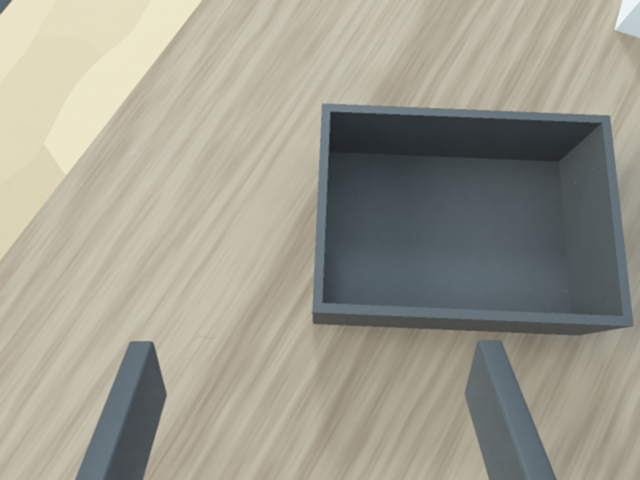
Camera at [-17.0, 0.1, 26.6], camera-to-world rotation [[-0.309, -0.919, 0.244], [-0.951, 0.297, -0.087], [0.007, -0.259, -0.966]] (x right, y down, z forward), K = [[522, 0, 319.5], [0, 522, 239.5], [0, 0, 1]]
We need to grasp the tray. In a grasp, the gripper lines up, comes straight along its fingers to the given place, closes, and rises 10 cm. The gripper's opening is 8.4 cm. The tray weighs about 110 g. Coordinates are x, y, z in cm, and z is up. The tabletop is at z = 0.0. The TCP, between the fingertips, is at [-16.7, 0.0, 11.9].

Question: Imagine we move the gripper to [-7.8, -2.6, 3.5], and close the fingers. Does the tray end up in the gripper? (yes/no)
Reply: yes

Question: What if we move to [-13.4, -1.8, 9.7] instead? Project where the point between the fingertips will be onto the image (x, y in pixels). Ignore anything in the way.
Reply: [336, 254]

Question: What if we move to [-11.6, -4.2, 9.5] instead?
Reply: [386, 188]
